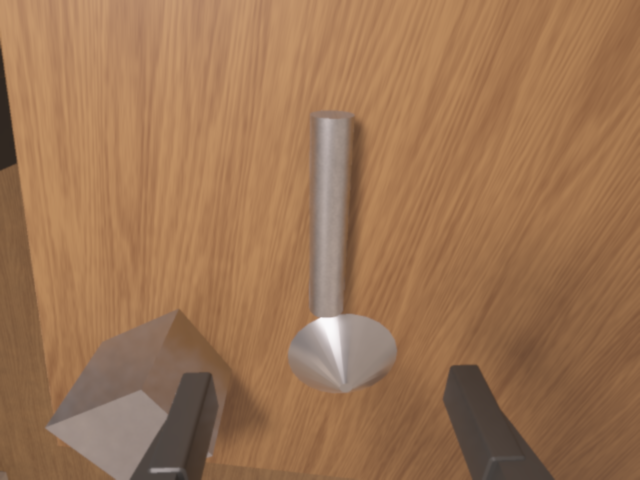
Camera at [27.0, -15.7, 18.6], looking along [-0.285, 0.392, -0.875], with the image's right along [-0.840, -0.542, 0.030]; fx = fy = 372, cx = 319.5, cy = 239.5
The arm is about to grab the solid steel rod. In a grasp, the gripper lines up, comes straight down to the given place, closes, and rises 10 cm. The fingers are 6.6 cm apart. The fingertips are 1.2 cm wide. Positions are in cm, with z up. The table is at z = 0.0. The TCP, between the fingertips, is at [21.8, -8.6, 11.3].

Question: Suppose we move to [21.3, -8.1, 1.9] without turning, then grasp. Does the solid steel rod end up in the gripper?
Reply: No

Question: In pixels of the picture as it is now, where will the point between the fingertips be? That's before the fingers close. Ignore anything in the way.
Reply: [323, 244]

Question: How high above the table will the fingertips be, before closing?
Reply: 1.9 cm

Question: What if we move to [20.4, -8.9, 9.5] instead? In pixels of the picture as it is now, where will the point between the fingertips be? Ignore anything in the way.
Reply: [367, 351]

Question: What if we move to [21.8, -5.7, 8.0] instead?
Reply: [286, 360]

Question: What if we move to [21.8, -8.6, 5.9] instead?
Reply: [324, 279]
